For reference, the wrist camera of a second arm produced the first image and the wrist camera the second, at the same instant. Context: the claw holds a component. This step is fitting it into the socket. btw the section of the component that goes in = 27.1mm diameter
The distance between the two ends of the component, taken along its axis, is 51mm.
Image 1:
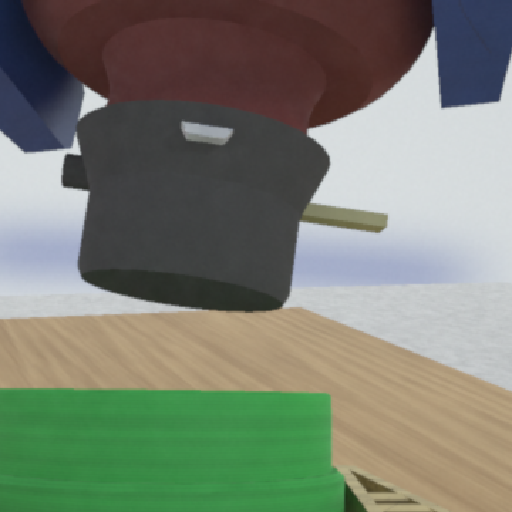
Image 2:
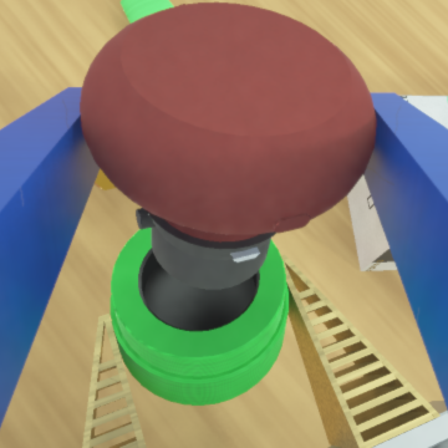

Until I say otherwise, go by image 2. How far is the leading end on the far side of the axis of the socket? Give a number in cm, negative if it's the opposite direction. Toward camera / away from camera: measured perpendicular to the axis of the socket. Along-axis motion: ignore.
0.07

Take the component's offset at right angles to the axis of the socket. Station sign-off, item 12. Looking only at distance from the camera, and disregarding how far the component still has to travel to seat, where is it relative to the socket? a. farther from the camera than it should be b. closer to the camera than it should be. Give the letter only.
a

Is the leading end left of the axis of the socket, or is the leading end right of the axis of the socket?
Right

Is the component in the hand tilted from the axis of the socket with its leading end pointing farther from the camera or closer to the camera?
Closer
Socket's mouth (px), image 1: (157, 391)
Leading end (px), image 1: (181, 292)
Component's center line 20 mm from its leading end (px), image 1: (203, 141)
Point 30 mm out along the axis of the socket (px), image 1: (160, 157)
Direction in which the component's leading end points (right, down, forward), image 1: [-0.14, 0.98, -0.11]
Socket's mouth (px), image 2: (199, 275)
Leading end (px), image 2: (209, 242)
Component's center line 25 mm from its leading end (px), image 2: (222, 165)
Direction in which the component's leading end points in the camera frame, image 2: [-0.15, 0.73, 0.67]
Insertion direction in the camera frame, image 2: [-0.04, 0.68, 0.73]
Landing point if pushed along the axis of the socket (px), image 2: (210, 272)
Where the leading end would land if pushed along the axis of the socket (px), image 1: (180, 391)
